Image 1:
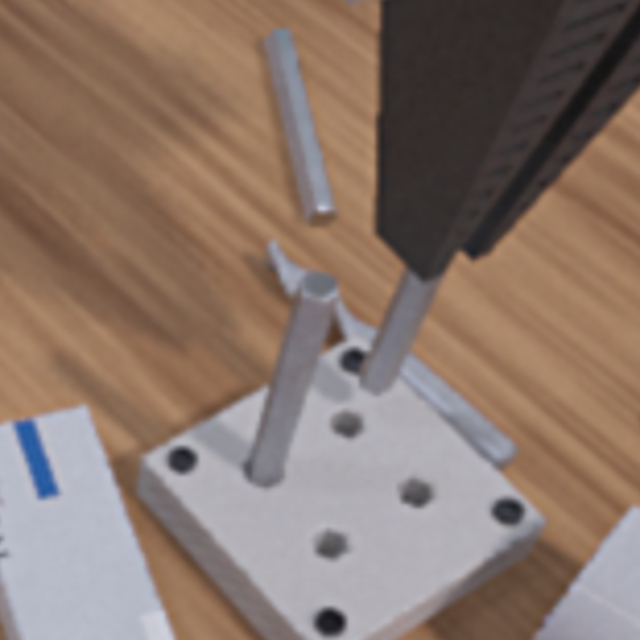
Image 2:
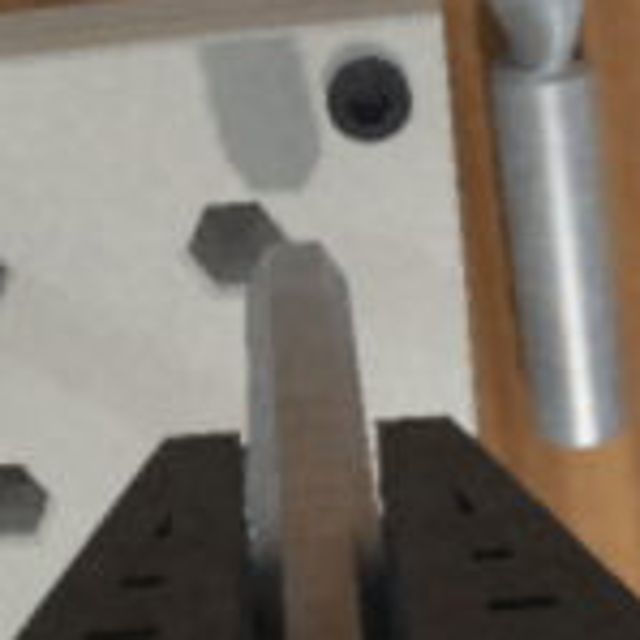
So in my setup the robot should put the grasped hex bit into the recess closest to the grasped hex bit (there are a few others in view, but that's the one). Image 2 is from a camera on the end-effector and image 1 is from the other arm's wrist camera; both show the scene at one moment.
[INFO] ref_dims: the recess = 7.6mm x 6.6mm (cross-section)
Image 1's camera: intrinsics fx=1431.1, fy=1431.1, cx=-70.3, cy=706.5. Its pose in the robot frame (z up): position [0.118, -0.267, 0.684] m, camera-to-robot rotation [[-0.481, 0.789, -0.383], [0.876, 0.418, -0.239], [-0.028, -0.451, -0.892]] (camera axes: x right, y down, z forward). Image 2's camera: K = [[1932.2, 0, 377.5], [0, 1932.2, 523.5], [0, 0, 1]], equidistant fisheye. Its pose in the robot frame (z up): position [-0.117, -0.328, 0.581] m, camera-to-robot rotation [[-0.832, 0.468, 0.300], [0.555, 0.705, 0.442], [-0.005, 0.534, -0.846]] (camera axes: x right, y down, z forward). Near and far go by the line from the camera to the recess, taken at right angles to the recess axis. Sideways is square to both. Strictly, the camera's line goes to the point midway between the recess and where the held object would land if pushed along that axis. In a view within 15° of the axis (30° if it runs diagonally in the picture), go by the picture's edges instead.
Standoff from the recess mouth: 8 mm
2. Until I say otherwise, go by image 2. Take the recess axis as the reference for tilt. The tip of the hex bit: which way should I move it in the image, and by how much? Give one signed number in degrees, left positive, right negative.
-4°
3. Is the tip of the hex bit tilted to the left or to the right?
The tip is tilted to the left.
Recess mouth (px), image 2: (236, 247)
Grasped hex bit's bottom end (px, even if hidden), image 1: (373, 384)
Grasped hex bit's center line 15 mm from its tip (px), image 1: (398, 329)
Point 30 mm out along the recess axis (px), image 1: (386, 317)
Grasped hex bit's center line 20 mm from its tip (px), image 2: (306, 421)
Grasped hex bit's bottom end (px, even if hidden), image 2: (295, 280)
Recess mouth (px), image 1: (347, 421)
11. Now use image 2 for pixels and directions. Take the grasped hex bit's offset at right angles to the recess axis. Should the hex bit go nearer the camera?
No
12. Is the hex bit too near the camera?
Yes
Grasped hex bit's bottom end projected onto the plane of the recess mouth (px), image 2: (300, 235)
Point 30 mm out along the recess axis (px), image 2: (201, 455)
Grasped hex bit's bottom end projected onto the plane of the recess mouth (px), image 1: (364, 409)
